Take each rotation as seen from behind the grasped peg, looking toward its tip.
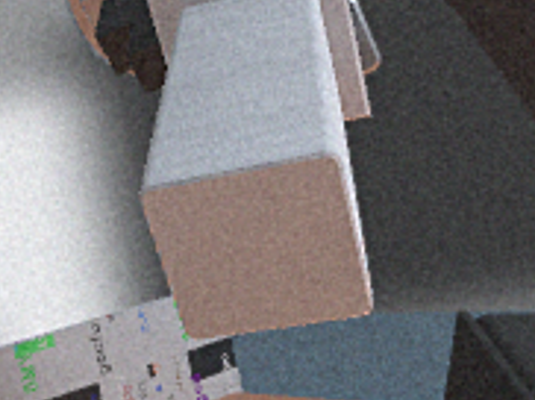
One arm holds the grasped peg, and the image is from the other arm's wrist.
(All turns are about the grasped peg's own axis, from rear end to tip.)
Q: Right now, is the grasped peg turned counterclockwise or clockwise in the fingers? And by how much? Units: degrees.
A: Counterclockwise, 10 deg
